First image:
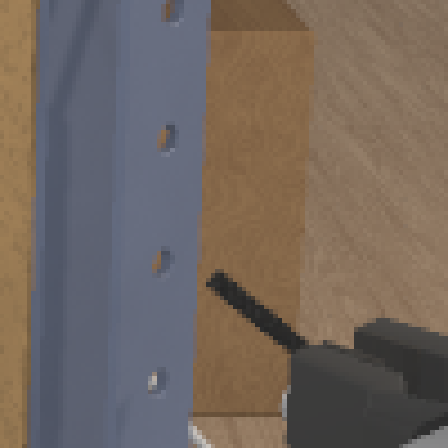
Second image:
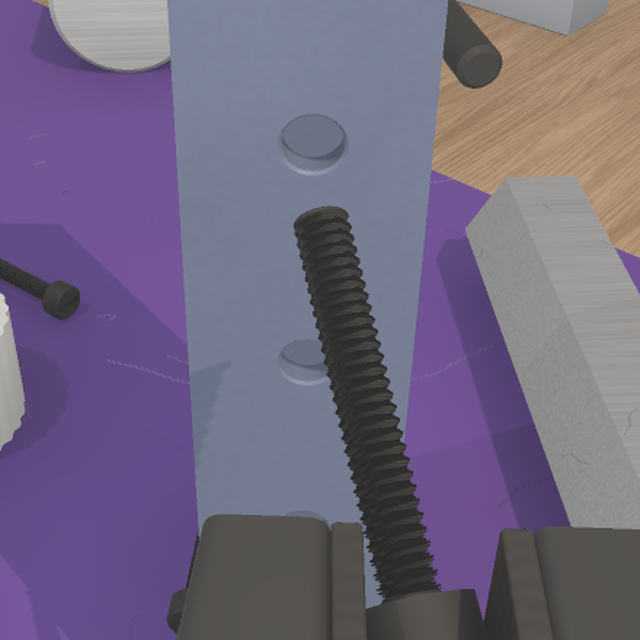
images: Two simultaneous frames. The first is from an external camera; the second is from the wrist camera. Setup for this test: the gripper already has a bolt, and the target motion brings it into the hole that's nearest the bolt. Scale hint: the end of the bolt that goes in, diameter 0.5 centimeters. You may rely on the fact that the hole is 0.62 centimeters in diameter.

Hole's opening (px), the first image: [163, 263]
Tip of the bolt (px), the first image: [212, 277]
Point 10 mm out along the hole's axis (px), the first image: [198, 275]
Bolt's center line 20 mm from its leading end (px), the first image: [286, 337]
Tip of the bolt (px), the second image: [320, 218]
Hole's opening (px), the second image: [312, 145]
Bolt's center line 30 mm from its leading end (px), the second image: [403, 567]
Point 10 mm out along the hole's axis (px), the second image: [311, 201]
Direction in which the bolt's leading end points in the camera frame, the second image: [-0.18, -0.90, 0.40]
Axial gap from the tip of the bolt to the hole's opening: 13.2 mm
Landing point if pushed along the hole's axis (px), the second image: [320, 142]
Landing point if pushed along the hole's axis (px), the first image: [165, 261]
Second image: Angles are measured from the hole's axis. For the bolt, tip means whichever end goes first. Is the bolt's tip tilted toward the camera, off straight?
Yes.
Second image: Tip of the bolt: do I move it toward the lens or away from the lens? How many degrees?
Away from the lens, 30°
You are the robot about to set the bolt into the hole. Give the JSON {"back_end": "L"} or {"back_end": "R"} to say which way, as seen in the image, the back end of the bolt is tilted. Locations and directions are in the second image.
{"back_end": "R"}
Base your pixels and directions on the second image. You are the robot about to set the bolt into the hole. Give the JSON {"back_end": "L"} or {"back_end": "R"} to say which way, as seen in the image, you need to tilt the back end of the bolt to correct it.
{"back_end": "L"}
